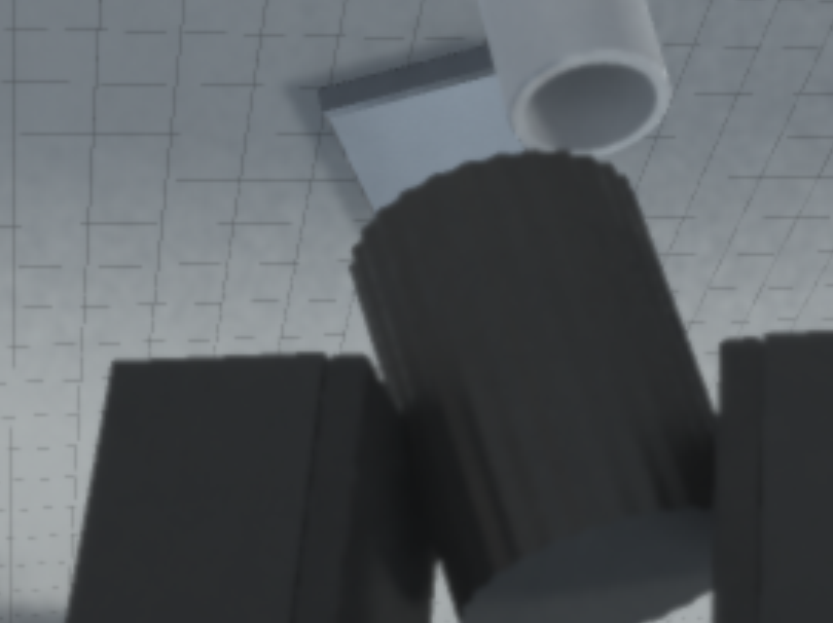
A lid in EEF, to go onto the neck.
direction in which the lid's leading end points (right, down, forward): [-0.34, -0.88, 0.33]
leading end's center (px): (495, 237)
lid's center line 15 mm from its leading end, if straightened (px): (545, 448)
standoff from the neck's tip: 8.8 mm

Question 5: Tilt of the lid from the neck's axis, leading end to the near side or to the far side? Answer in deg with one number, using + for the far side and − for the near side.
-5
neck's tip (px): (590, 108)
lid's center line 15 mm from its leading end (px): (567, 452)

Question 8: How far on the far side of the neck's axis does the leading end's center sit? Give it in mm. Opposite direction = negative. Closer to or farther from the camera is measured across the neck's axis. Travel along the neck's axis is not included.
-1.3

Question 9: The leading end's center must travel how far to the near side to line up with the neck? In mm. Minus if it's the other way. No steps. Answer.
-1.3

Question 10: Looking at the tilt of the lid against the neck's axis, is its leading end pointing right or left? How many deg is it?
4° left

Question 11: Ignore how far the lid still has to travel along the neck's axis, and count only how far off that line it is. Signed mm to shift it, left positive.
-7.7 mm

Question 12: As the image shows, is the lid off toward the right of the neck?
No
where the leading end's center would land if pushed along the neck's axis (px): (467, 123)
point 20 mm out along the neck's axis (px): (663, 372)
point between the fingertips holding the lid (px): (572, 417)
